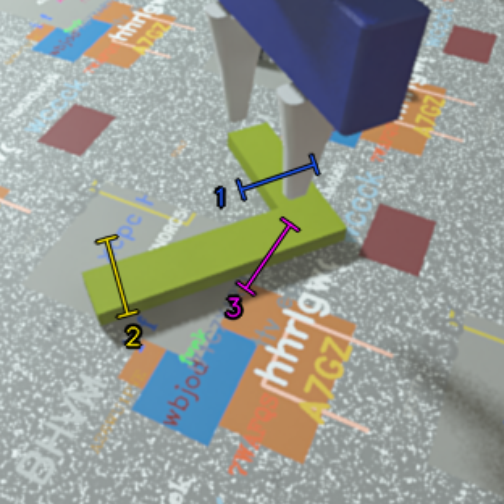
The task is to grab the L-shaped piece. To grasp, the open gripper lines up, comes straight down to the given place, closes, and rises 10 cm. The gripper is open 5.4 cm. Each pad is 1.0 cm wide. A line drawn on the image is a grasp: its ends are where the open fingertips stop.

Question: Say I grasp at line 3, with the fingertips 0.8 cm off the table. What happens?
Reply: A finger hits the L-shaped piece on the way in.
